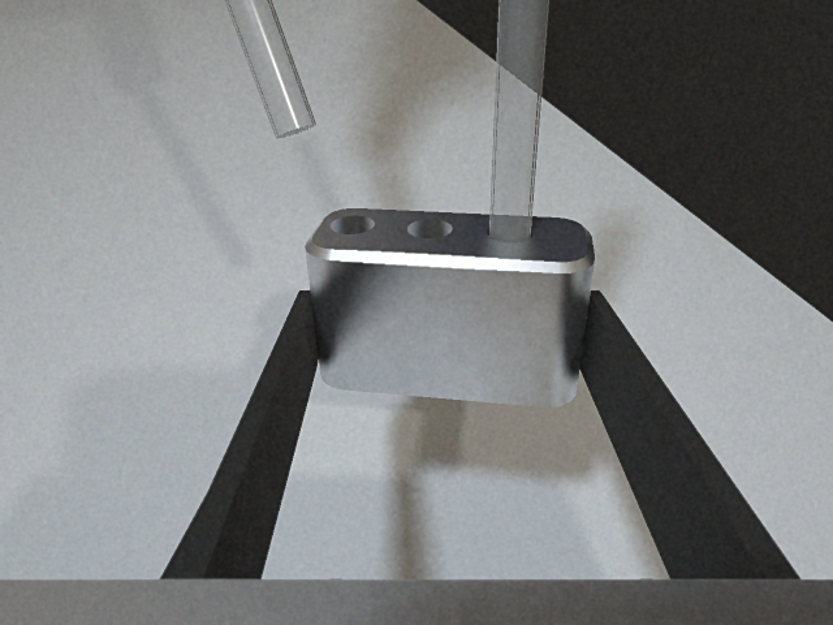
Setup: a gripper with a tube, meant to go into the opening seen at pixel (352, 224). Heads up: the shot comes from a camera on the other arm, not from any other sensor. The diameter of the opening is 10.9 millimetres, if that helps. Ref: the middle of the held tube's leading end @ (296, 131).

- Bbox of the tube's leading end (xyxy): [275, 124, 316, 138]
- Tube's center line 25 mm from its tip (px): (255, 19)
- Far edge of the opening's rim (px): (350, 215)
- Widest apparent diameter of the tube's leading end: 43 px
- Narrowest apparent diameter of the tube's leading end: 5 px
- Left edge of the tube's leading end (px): (275, 138)
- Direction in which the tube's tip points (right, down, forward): [0.32, 0.93, 0.20]
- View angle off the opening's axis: 65.7°
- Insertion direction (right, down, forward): [0.02, 0.85, 0.53]
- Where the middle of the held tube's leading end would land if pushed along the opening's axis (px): (307, 223)

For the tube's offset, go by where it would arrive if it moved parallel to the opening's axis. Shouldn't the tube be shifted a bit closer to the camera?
Yes

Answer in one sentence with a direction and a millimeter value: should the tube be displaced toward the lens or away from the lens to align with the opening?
It should be displaced 3 mm toward the lens.

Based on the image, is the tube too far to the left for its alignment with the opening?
Yes

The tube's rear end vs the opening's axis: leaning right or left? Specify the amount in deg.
Left, 14.7°

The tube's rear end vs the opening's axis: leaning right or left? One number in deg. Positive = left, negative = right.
14.7

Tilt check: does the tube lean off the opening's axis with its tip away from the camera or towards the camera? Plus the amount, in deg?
Towards, 22.4°

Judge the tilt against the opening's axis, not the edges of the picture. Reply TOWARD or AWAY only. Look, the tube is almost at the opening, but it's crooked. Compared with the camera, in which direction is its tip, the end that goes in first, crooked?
TOWARD
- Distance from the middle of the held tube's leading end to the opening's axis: 11 mm
